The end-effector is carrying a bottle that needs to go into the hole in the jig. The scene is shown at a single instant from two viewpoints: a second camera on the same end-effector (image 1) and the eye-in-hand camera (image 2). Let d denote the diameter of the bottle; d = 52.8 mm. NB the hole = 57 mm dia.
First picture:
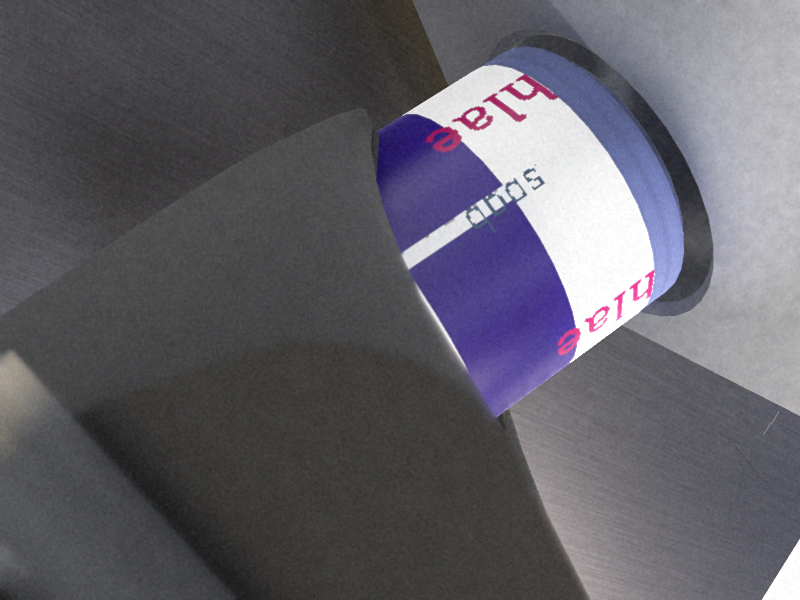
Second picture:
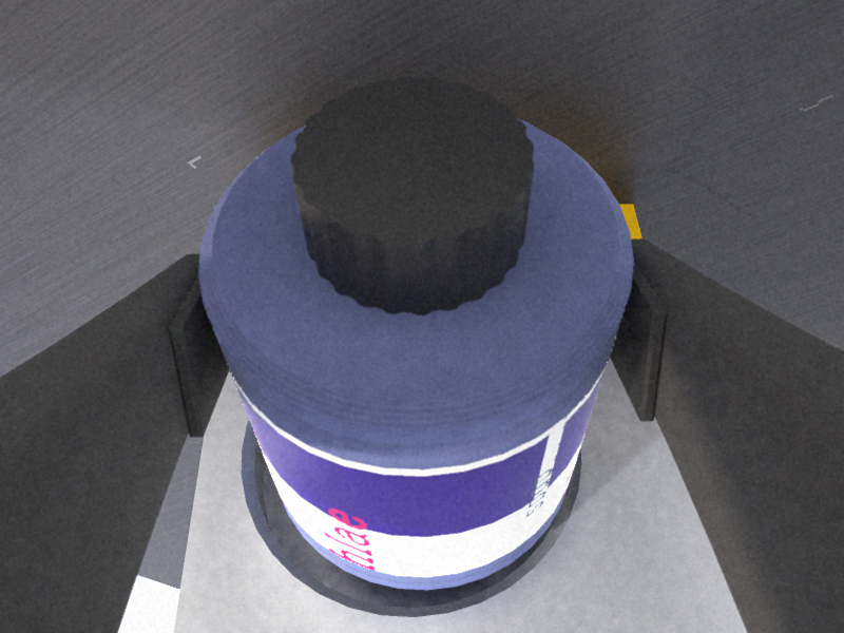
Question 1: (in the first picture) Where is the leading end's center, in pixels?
(582, 173)
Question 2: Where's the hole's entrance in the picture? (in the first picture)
(584, 182)
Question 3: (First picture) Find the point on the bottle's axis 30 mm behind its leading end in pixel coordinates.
(453, 261)
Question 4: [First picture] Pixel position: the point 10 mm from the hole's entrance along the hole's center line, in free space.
(543, 210)
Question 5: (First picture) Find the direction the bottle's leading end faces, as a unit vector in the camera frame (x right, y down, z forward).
[0.81, -0.55, 0.19]
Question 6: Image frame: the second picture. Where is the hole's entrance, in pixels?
(411, 442)
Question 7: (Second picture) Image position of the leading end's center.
(422, 444)
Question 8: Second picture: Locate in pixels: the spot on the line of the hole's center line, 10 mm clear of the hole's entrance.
(409, 415)
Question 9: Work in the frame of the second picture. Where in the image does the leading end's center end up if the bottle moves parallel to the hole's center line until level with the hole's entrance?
(422, 445)
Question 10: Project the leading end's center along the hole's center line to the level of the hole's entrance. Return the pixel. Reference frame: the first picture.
(582, 173)
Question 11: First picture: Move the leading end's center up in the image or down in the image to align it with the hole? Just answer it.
Down
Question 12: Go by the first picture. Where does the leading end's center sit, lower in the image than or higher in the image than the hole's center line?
Higher
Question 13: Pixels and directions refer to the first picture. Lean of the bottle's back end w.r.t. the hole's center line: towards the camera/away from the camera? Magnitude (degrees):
0 degrees
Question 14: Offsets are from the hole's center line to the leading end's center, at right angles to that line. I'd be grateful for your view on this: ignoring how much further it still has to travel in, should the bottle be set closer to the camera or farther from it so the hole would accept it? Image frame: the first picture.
farther
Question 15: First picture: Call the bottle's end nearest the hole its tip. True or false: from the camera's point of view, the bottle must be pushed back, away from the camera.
True
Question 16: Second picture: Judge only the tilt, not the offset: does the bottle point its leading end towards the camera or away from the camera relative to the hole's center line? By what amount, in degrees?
0 degrees
